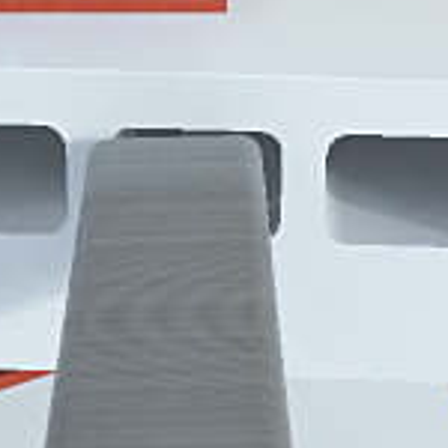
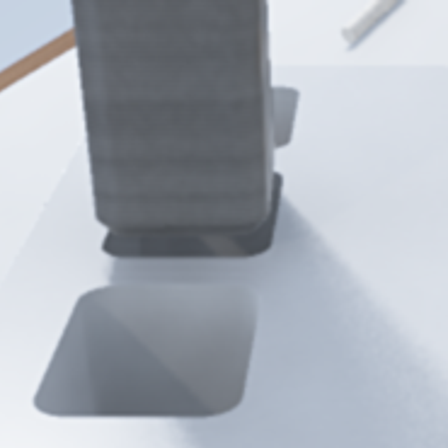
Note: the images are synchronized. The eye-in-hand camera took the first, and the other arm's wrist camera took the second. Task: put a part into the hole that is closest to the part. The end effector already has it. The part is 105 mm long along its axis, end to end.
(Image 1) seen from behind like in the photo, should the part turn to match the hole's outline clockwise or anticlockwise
clockwise
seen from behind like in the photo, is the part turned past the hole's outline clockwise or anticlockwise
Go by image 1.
anticlockwise
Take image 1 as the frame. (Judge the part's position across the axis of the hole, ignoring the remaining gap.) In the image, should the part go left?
No
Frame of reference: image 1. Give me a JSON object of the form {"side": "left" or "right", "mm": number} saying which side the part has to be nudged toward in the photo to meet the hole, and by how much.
{"side": "right", "mm": 2.2}
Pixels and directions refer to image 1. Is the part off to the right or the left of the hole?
It's off to the left.
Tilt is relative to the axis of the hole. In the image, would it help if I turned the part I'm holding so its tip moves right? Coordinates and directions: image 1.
Yes
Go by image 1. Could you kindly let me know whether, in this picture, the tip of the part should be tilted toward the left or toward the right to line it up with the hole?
The tip should be tilted toward the right.
